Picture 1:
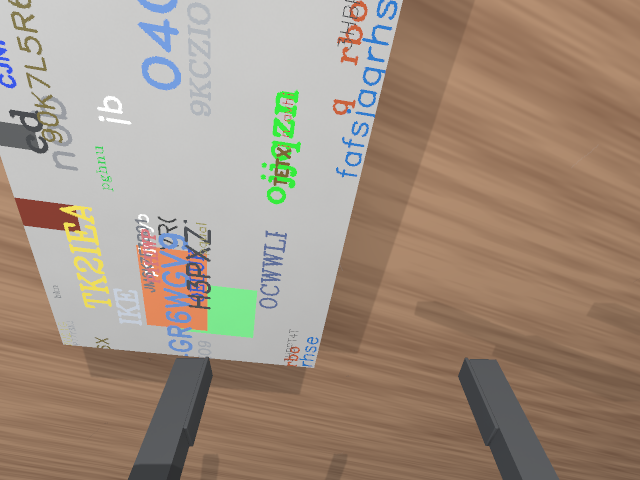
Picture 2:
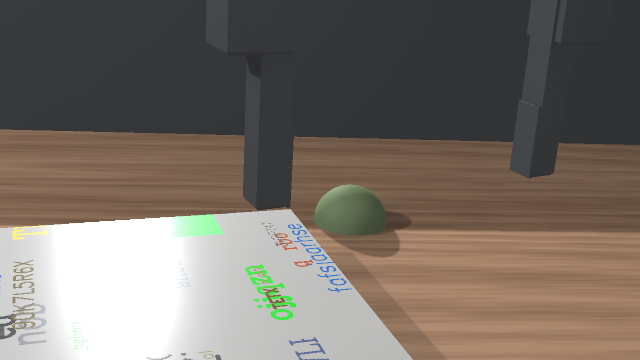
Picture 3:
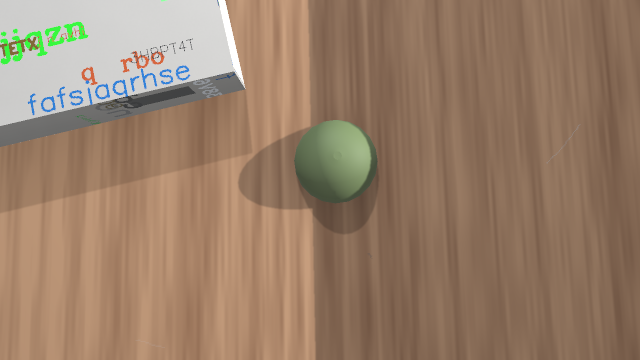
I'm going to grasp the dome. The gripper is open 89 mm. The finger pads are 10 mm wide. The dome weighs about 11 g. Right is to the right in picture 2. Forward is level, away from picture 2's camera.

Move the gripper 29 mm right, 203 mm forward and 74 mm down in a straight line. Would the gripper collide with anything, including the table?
Yes.
